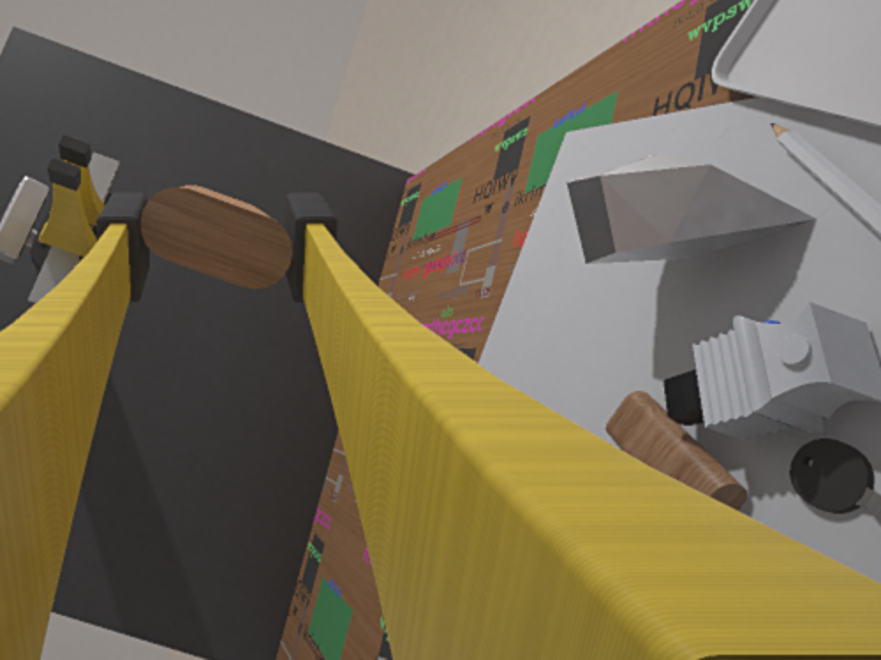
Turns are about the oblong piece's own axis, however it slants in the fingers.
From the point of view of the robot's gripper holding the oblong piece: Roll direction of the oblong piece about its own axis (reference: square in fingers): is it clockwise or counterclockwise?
Clockwise

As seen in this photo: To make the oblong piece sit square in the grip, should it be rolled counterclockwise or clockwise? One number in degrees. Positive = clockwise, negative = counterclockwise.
-19.7

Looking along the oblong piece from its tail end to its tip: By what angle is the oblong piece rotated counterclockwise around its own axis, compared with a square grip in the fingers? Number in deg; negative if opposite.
-19.7
